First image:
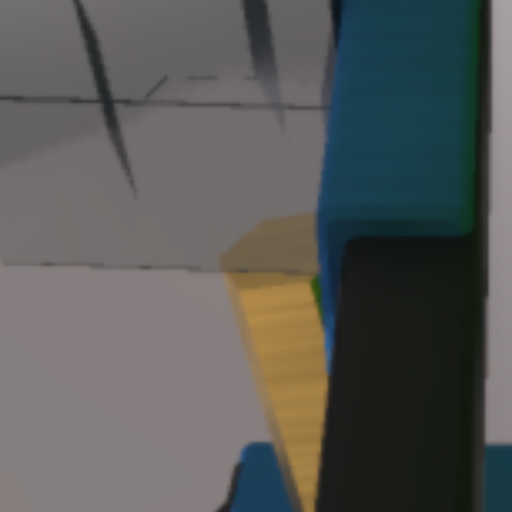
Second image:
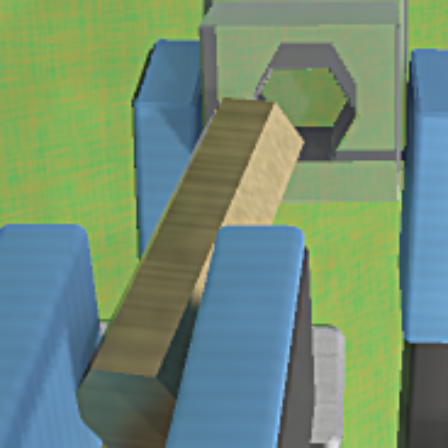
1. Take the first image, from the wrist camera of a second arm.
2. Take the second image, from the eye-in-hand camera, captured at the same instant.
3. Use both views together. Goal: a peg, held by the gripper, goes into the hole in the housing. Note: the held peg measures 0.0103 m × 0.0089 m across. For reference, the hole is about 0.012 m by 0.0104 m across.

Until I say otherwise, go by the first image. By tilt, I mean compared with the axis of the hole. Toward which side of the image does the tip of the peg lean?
Left
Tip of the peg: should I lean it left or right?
Right.
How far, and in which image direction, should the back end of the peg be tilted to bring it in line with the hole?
4.7° to the left
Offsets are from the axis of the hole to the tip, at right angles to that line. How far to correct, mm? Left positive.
4.4 mm
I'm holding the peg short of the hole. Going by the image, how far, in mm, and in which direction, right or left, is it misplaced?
4.4 mm, right
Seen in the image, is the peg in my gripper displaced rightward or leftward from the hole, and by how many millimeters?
Rightward, 4.4 mm
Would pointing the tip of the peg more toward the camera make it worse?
No
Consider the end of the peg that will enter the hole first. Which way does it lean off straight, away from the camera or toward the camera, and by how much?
Away from the camera, 25.4°
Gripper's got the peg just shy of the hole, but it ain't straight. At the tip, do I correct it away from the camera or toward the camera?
Toward
